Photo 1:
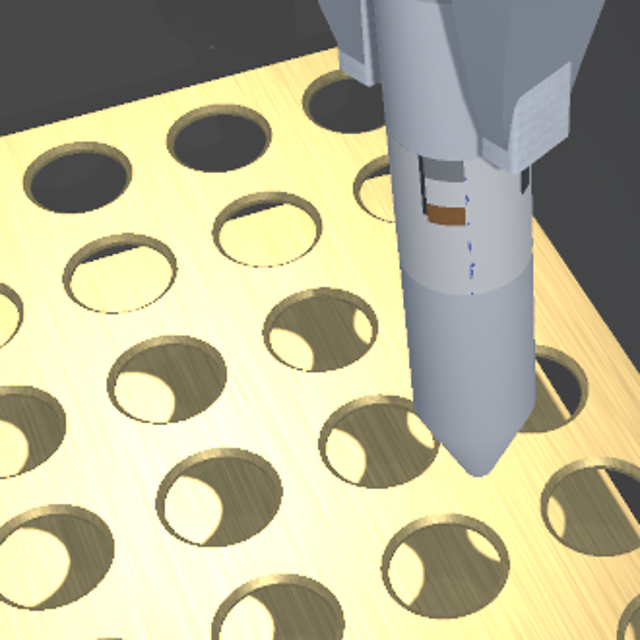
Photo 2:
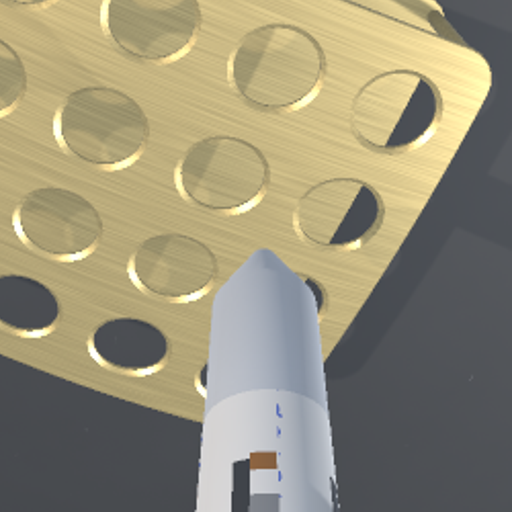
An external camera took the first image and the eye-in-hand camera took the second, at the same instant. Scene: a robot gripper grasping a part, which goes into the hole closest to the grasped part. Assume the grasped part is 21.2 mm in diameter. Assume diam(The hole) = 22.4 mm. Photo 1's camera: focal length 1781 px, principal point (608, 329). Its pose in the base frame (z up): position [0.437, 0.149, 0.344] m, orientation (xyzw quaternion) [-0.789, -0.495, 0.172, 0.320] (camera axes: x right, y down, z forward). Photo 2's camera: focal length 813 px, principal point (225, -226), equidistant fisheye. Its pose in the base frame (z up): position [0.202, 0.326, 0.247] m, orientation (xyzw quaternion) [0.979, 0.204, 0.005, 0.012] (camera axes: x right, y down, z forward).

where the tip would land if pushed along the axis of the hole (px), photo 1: (480, 589)
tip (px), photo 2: (263, 257)
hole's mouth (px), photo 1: (445, 564)
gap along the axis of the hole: 39.1 mm
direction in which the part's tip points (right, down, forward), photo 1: [-0.01, 0.69, 0.72]
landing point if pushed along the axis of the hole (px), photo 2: (256, 175)

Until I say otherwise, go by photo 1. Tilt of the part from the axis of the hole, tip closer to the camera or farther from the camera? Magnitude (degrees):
closer, 1 deg

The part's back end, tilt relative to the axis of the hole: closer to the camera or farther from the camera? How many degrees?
farther, 1 deg
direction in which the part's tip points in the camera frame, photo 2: [0.03, -0.03, 1.00]

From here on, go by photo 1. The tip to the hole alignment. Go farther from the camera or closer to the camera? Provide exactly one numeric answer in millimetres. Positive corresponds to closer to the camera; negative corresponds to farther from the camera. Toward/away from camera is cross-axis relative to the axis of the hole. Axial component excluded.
-6.1
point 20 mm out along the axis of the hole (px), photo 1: (442, 504)
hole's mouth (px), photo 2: (222, 177)
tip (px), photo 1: (478, 465)

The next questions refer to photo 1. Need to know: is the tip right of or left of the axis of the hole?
right

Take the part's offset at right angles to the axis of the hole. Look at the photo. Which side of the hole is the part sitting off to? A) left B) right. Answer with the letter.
B

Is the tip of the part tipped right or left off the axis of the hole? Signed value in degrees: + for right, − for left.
2

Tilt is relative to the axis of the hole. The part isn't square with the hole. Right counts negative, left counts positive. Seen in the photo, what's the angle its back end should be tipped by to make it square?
-2°
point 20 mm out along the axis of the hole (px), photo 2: (222, 216)

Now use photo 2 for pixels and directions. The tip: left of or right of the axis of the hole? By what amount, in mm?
right, 9.1 mm

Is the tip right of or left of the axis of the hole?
right

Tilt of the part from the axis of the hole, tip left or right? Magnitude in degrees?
right, 2 deg
